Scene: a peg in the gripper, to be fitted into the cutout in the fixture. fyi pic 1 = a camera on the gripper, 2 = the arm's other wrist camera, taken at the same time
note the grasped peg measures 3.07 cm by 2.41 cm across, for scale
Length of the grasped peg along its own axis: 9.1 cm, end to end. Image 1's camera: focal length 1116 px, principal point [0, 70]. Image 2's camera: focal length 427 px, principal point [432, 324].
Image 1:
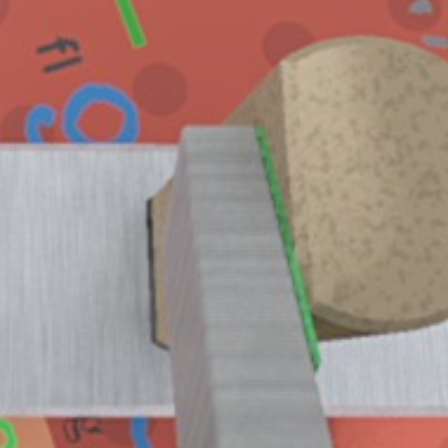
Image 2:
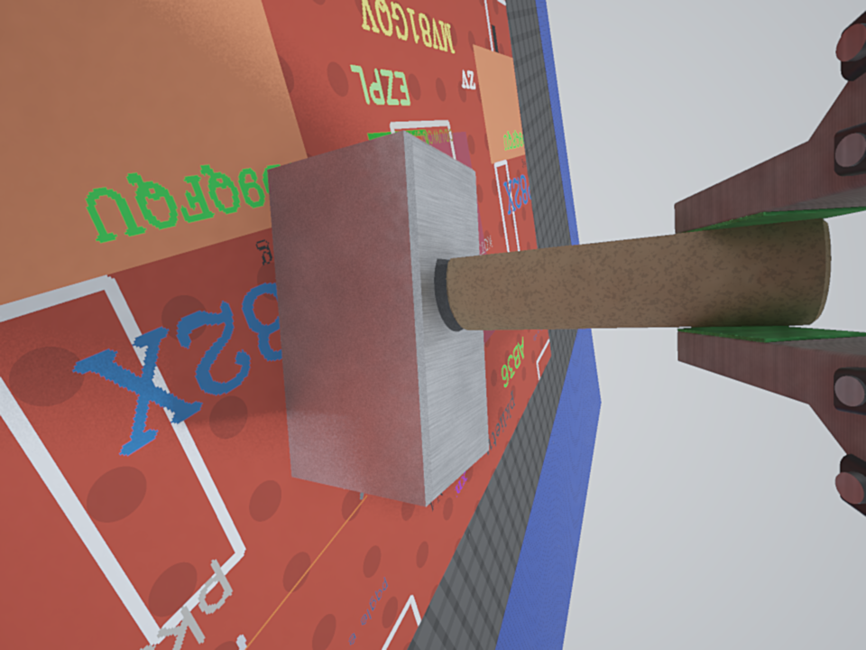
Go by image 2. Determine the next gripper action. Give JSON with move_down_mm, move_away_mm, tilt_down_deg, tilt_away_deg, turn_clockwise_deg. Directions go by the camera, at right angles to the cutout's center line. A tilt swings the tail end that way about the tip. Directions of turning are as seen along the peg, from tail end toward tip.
{"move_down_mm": 0.0, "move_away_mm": 0.1, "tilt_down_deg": 0, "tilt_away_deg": 0, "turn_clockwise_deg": 0}
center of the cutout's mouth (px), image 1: [198, 270]
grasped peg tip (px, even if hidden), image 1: [202, 268]
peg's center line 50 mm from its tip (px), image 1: [273, 231]
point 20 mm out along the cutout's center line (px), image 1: [221, 258]
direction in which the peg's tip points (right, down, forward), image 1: [-0.02, 0.27, 0.96]
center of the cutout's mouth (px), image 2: [456, 286]
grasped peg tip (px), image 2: [465, 286]
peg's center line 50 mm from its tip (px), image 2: [624, 274]
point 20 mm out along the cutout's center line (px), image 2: [511, 282]
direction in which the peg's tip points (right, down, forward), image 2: [-0.87, 0.02, 0.49]
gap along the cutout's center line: 4 mm
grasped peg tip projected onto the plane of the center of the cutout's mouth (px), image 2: [456, 286]
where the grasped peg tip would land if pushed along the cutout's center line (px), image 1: [198, 270]
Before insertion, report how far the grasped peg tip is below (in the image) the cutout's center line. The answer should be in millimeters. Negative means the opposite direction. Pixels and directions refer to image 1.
0
